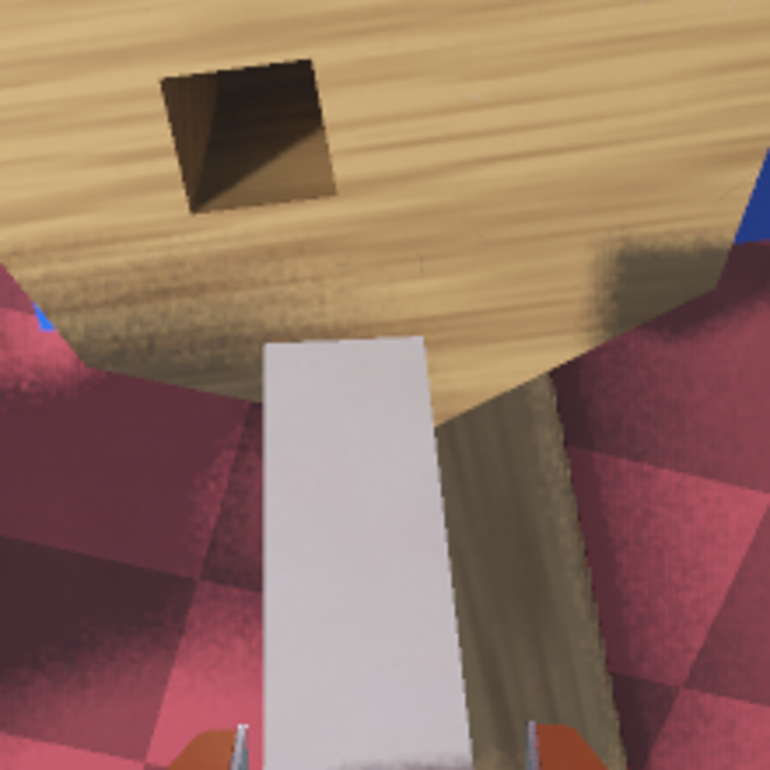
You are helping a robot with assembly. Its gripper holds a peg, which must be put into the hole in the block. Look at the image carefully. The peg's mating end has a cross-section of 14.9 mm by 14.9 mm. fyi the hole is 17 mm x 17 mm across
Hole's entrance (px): [249, 138]
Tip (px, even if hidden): [346, 396]
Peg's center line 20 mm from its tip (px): [354, 534]
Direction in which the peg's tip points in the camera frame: [-0.08, -0.57, 0.82]

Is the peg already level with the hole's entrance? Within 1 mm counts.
No
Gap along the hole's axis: 38.0 mm
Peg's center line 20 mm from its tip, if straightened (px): [338, 521]
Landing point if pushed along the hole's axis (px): [358, 214]
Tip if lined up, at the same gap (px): [217, 311]

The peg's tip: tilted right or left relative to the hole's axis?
Left

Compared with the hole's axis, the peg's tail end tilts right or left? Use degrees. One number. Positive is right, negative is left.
4

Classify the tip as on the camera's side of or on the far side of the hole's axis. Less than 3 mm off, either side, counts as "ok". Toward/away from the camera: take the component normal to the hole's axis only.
Far side

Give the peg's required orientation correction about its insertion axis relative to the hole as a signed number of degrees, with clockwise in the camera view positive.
-8°

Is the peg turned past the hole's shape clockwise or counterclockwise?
clockwise

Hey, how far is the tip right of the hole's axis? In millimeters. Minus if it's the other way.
13.1

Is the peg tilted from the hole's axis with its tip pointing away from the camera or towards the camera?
Towards

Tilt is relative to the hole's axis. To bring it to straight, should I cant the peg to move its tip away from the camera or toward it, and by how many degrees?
Tip away from the camera, 4°
